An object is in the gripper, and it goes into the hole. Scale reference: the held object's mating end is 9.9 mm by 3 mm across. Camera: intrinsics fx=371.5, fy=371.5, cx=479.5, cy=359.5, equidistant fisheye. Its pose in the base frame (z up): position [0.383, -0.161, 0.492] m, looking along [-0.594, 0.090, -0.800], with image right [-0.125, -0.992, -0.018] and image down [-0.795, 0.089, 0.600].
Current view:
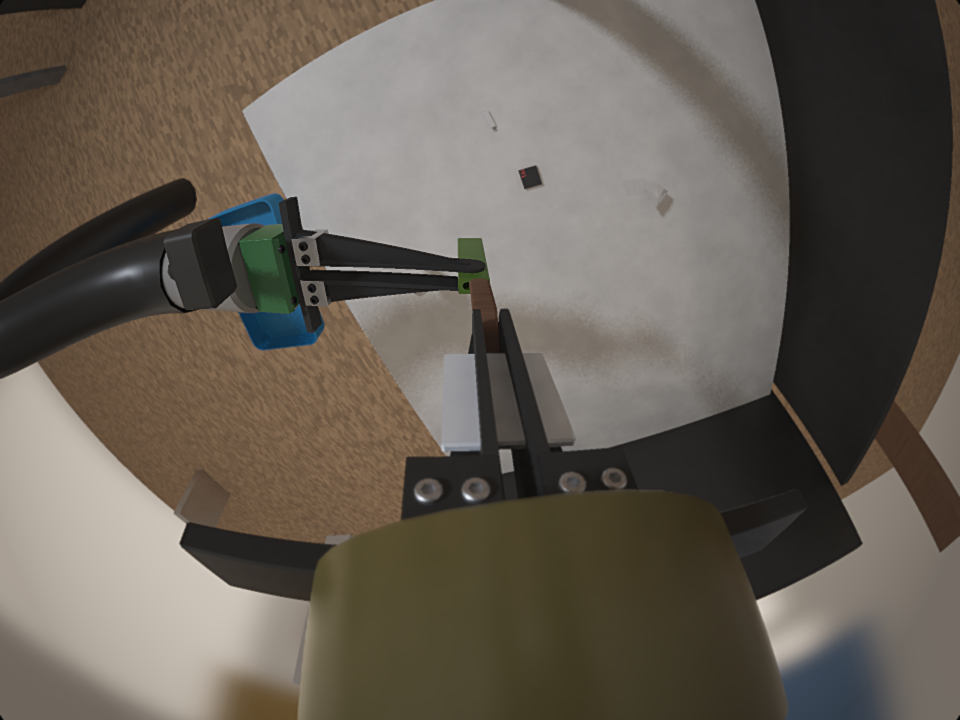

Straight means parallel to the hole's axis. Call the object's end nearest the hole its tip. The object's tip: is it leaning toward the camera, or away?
away
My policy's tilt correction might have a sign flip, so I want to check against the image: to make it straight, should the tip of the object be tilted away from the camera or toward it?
The tip should be tilted toward the camera.
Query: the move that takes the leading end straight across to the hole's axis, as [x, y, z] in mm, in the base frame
[-3.5, 2.9, 0.1]
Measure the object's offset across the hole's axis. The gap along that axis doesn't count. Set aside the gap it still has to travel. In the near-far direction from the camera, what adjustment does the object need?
Move it farther from the camera.
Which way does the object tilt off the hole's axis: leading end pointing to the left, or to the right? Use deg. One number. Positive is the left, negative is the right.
1
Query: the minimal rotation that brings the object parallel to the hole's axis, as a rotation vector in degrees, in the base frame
[-1, -7, -1]
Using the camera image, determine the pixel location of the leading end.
(479, 280)
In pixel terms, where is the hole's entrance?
(473, 286)
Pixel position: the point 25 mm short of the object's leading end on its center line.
(482, 298)
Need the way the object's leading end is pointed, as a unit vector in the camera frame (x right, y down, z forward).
[-0.06, -0.51, 0.86]
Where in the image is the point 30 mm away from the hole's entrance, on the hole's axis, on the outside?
(477, 317)
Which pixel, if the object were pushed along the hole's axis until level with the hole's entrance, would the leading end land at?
(478, 278)
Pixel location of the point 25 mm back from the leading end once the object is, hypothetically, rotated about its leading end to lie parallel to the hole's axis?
(482, 304)
